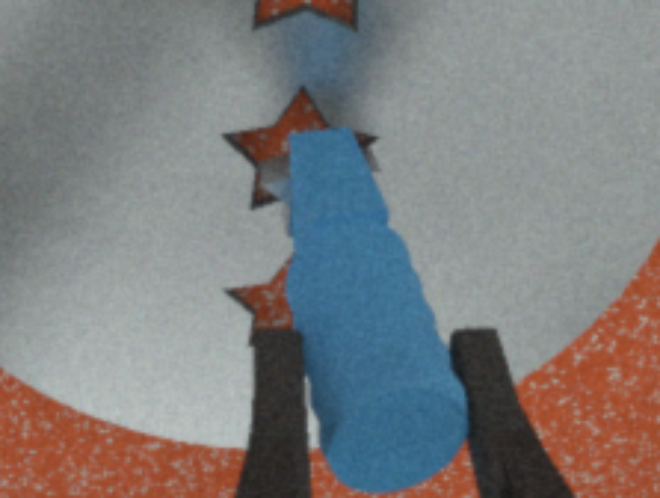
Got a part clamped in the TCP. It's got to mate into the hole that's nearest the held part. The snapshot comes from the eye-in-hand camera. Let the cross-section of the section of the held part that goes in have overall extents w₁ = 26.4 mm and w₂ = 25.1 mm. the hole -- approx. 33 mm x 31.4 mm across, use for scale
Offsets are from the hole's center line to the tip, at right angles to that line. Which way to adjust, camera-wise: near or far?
Near.
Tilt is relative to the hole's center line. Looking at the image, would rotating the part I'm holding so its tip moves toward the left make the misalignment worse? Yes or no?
Yes
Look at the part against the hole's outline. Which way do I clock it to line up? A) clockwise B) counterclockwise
A
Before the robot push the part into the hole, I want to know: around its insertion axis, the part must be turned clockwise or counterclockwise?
Clockwise
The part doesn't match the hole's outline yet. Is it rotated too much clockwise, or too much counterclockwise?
It's rotated too much counterclockwise.
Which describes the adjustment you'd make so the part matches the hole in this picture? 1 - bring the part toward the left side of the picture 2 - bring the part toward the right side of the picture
1
